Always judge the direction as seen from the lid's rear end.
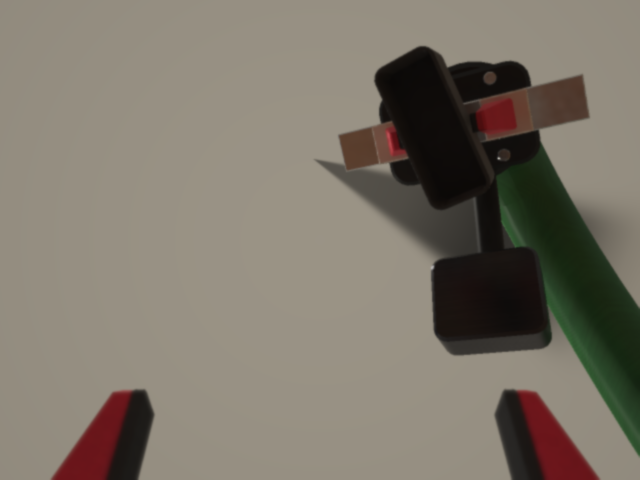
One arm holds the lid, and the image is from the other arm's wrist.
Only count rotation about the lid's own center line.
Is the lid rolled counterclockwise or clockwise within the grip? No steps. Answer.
Clockwise
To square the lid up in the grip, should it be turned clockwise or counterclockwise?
Counterclockwise
